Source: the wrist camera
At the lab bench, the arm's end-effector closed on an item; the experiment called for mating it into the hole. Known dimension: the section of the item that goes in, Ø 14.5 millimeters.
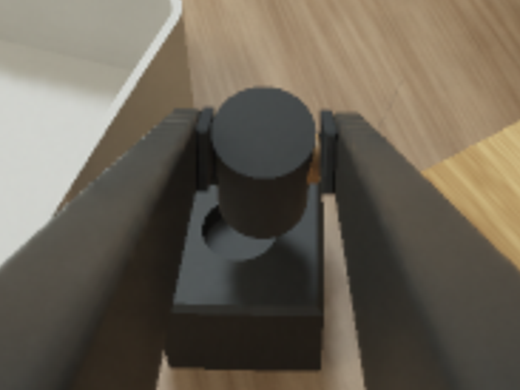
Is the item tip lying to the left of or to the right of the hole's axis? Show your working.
Tip at [262, 209], hole at [239, 228]
Gap along the axis ≈ 8.5 mm
Pushed straight in, it lands at [263, 233]
Its miss has a component of 23.5 px right
Scale that way ≈ 4.68 px/mm
Offset = 23.5 / 4.68 = 5.0 mm
Final answer: Right

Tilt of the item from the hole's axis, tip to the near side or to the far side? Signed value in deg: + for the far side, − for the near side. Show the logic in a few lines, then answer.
Tip at [262, 209]
30 mm back along its center line: [263, 139]
If it were straight, that would be at [257, 107]
The difference has a component of 29.2 px to the near side
At about 4.19 px/mm, that's 29.2 / 4.19 = 7.0 mm
Its top leans asin(7.0 / 30) = 13° that way, so its tip points to the far side
Final answer: 13
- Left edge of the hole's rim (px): [201, 230]
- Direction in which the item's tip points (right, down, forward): [-0.03, 0.48, 0.88]
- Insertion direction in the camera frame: [0.01, 0.67, 0.74]
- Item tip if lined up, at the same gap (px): [237, 204]
